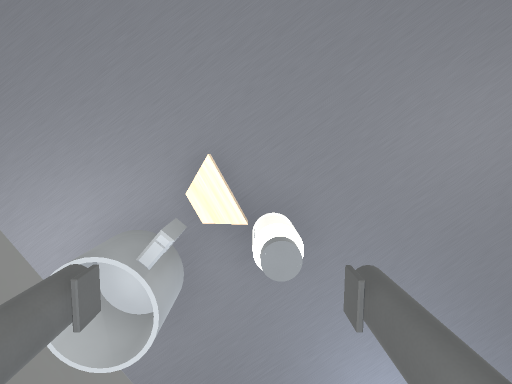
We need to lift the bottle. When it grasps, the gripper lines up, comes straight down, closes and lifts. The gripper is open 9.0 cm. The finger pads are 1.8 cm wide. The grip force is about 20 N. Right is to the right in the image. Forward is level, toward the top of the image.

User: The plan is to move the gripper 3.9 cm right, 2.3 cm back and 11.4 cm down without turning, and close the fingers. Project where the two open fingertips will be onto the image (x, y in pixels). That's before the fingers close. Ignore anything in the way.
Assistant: (229, 253) and (349, 254)

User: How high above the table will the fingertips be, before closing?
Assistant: 5.3 cm

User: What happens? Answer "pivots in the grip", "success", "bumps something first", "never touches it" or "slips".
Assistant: success
